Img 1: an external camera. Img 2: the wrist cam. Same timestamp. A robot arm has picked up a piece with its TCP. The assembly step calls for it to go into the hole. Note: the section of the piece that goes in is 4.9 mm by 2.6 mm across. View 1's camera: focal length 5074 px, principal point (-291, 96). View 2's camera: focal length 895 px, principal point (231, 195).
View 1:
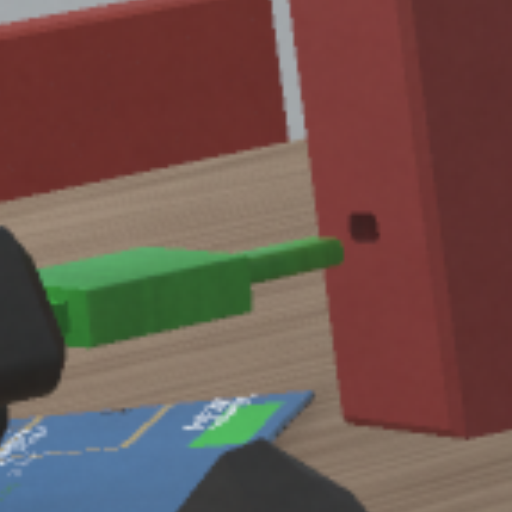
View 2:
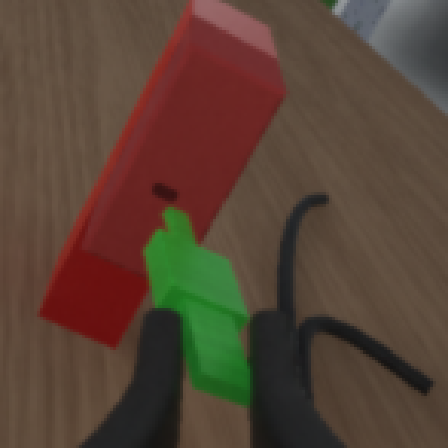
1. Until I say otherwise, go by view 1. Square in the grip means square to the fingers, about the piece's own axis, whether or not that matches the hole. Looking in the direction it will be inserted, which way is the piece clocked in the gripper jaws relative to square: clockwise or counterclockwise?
Clockwise
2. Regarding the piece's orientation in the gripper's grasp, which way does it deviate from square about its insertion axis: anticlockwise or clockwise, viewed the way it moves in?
Clockwise
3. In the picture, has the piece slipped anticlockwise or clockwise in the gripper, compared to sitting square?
clockwise
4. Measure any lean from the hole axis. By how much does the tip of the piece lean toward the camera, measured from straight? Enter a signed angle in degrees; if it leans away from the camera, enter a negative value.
-10.6°
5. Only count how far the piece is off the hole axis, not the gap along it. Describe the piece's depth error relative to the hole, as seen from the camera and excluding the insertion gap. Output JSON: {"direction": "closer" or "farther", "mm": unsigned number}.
{"direction": "closer", "mm": 3.1}
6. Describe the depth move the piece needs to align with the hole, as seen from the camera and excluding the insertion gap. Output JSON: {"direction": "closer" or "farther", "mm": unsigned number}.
{"direction": "farther", "mm": 3.1}
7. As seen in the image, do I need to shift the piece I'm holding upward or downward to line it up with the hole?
upward
